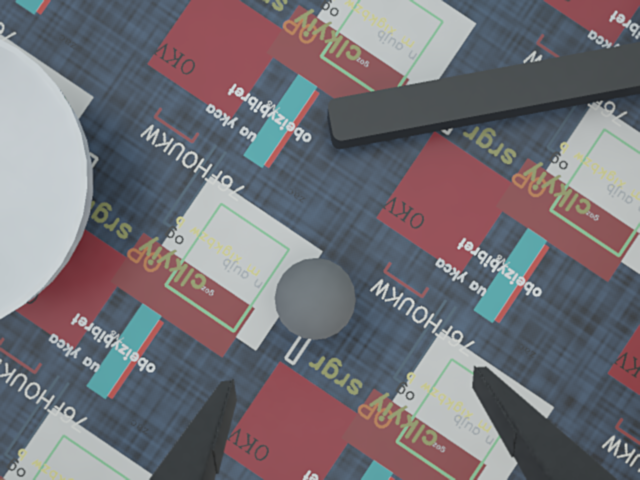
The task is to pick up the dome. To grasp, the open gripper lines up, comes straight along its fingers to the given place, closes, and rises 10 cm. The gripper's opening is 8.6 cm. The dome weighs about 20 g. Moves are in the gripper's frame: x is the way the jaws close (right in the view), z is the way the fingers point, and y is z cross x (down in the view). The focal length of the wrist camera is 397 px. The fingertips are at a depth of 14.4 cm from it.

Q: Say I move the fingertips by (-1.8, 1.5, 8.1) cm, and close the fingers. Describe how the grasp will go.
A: It slips out as the fingers close.

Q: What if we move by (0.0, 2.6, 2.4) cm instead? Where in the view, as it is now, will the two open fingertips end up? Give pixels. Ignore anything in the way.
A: (252, 401) and (447, 390)

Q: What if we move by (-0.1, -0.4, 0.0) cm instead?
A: (231, 379) and (470, 366)

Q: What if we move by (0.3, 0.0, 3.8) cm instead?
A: (257, 331) and (446, 321)

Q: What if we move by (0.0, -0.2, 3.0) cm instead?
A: (247, 337) and (446, 326)
